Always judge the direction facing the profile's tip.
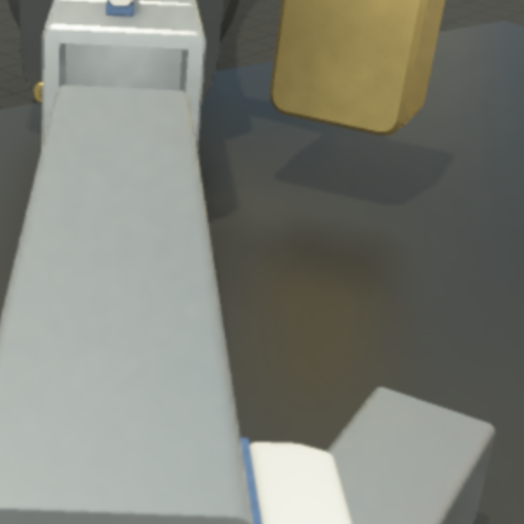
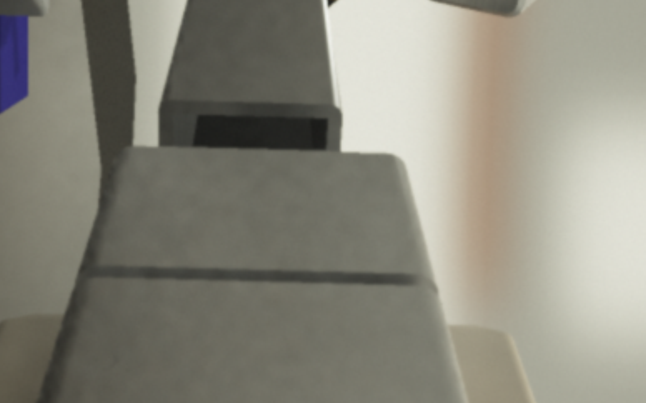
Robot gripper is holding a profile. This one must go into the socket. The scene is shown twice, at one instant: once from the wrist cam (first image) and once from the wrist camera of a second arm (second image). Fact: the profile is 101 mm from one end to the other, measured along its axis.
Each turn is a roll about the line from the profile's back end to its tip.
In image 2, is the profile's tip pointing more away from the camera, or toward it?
Toward

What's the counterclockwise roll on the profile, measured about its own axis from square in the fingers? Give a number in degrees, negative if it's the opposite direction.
0
